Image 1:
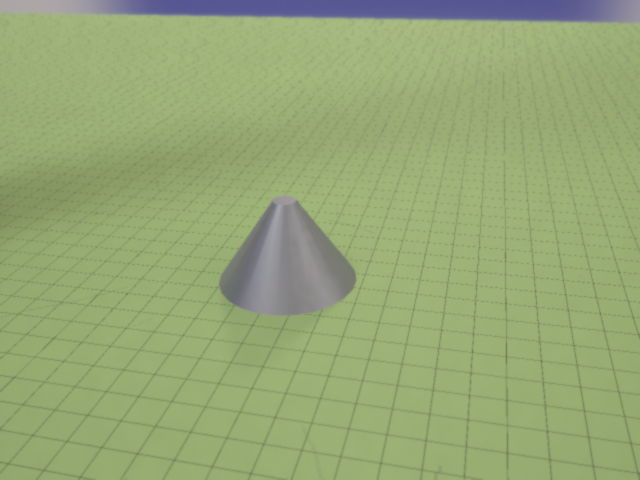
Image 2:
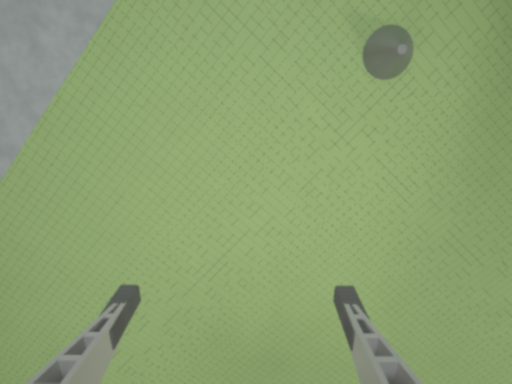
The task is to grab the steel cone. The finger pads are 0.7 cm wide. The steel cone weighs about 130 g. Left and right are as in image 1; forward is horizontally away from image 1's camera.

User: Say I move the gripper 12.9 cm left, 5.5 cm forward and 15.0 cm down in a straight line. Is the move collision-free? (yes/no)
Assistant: yes
